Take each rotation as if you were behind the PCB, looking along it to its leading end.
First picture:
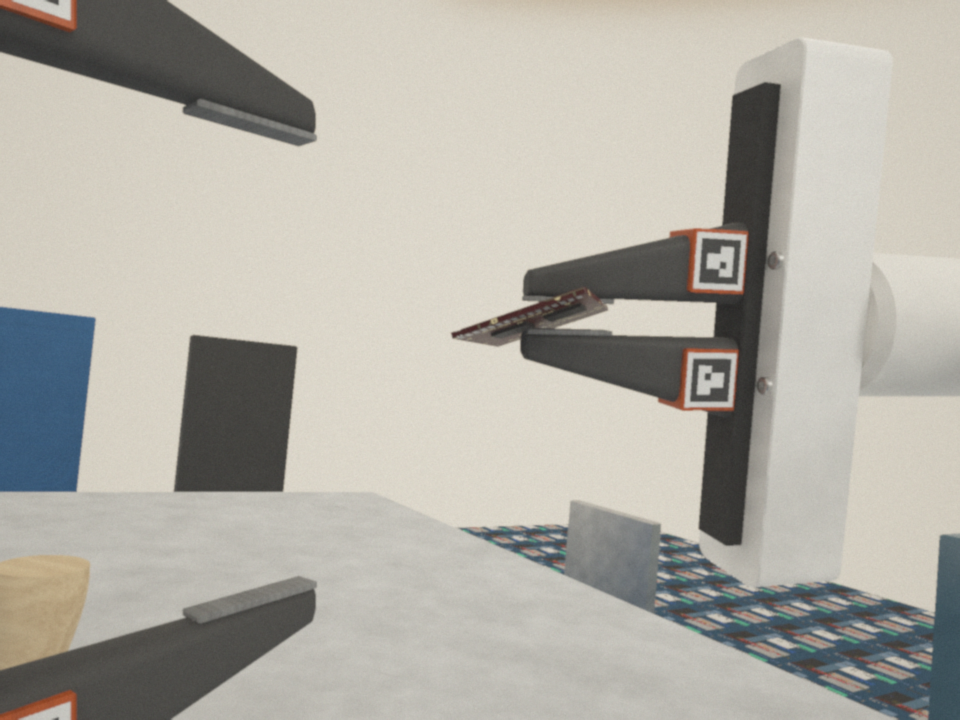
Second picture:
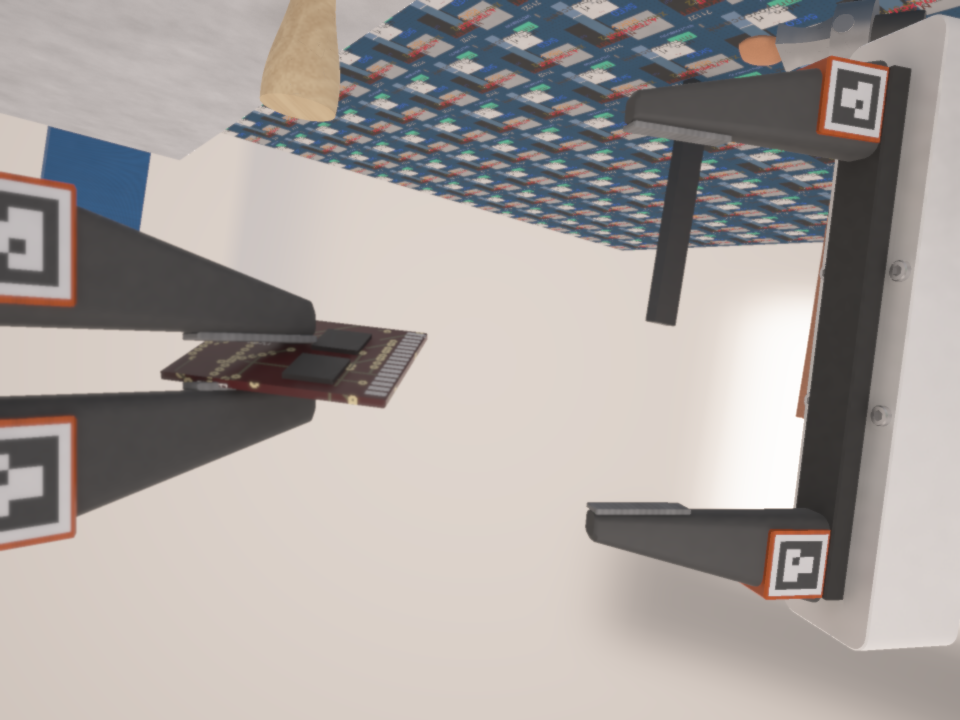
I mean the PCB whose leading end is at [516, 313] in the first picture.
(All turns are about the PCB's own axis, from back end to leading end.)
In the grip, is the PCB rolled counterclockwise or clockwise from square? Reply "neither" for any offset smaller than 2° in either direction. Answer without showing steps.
clockwise

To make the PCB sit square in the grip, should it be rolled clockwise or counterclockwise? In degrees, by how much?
counterclockwise, 22°
